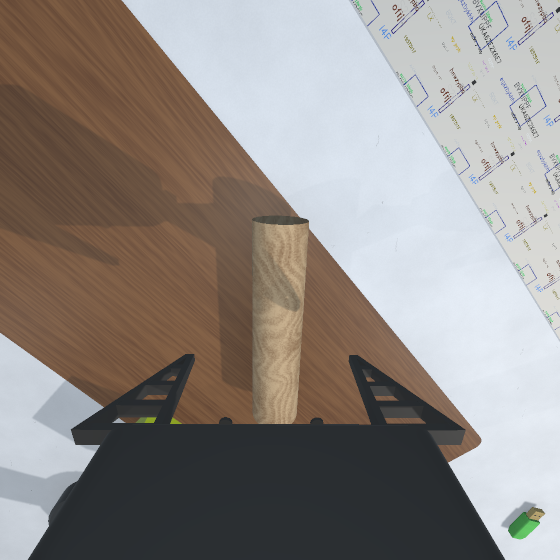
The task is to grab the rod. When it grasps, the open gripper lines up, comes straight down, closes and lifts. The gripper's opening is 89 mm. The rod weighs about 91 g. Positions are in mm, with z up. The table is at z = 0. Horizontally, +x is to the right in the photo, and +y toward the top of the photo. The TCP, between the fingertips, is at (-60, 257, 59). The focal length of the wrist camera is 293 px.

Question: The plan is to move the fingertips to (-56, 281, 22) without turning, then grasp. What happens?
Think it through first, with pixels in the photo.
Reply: Open fingertips: (211, 292) and (344, 294)
Their height above the table: 22 mm
Way in: clear.
The fingers overlap it by 14 mm from their tips.
Width at the pads: 34 mm
Once gripped, the pads press on it about 15° from head-on.
Weight: about 91 g
Center of mass: (277, 327), 29 mm horizontally from the middle of where it's gripped
The pads can hold that.
Answer: It's held firmly, and lifts cleanly.
